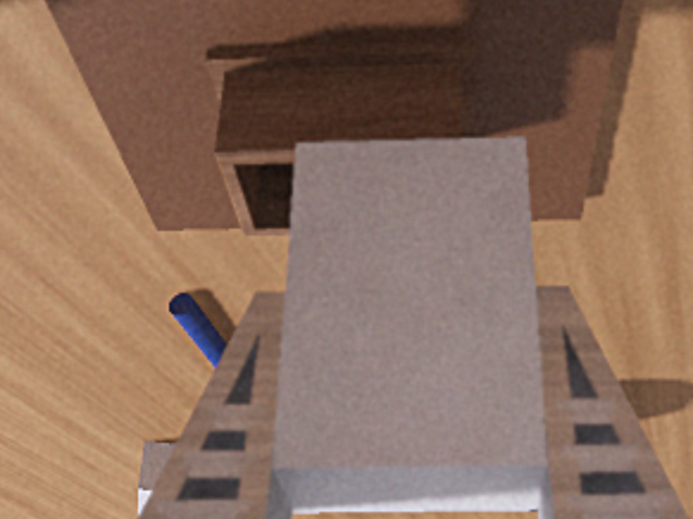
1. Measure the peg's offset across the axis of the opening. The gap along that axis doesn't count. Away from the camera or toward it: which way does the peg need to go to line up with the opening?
away
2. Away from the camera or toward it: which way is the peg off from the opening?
toward
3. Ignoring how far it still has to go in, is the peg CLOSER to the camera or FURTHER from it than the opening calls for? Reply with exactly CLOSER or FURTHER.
CLOSER
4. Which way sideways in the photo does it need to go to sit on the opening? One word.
left
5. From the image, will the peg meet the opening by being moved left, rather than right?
Yes
